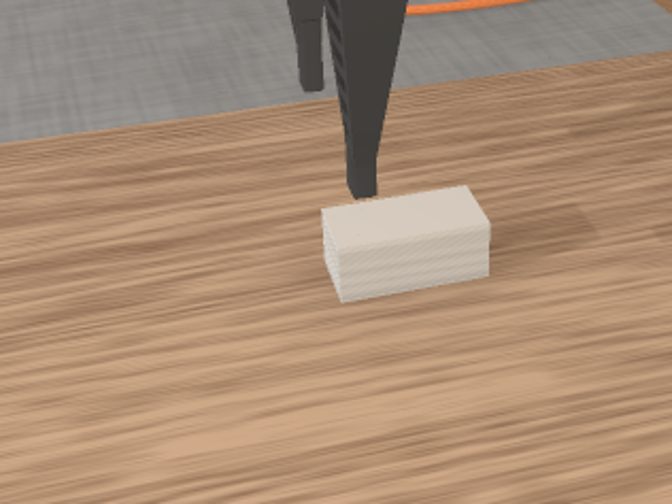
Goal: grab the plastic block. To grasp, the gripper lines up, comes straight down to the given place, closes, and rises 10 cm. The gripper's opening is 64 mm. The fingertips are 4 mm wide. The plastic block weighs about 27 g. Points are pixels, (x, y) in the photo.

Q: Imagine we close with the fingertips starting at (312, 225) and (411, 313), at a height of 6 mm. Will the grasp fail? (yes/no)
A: no
